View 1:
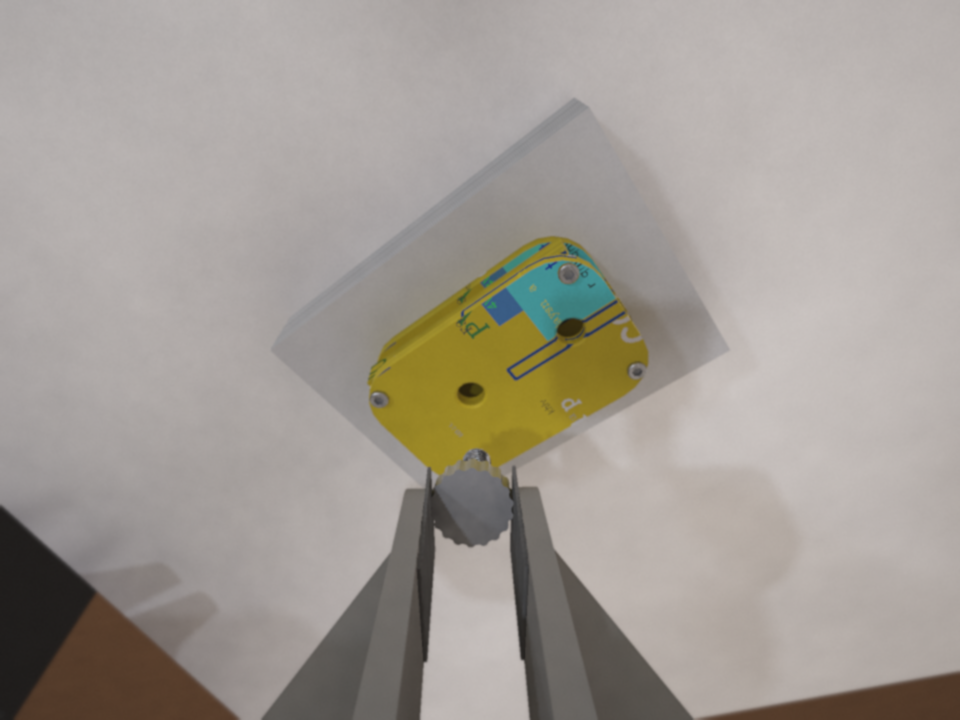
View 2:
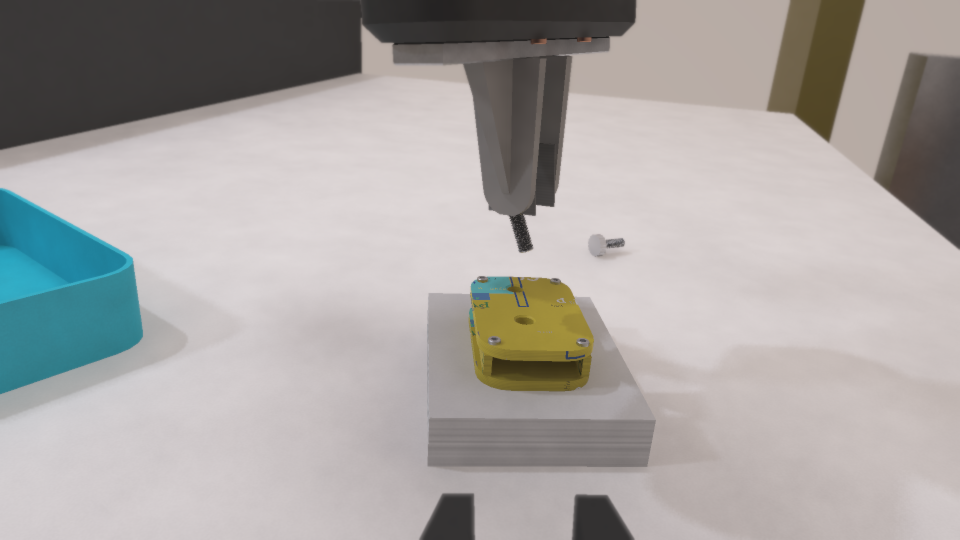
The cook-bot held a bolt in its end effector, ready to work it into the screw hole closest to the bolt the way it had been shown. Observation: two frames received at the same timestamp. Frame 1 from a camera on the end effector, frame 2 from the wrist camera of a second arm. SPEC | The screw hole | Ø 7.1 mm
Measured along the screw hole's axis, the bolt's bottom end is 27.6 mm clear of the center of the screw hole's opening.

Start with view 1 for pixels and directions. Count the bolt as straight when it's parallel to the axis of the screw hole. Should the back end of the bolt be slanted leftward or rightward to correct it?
It should be slanted rightward.
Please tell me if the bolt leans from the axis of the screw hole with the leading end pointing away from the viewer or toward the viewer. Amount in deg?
away, 21°
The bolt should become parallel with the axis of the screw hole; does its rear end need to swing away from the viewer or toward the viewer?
away
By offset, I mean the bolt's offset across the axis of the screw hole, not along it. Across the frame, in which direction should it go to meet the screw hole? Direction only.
left
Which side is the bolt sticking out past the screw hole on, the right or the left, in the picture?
right
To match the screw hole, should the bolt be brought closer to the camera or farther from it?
Farther
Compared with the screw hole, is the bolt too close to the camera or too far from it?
Too close
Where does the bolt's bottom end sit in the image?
(476, 461)
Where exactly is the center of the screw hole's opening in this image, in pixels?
(470, 395)
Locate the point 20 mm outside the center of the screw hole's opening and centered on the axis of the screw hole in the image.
(471, 447)
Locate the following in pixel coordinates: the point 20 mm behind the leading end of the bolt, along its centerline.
(472, 502)
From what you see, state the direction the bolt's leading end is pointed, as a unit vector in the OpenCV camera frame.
[0.04, -0.17, 0.98]
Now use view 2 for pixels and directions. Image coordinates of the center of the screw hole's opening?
(524, 319)
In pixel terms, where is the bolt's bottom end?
(526, 250)
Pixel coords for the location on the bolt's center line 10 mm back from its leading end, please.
(519, 225)
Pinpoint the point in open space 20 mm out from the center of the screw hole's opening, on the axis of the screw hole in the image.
(529, 271)
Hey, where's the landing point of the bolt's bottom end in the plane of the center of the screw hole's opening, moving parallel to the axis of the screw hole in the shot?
(520, 316)
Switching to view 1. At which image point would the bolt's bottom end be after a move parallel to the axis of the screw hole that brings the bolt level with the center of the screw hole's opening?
(474, 386)
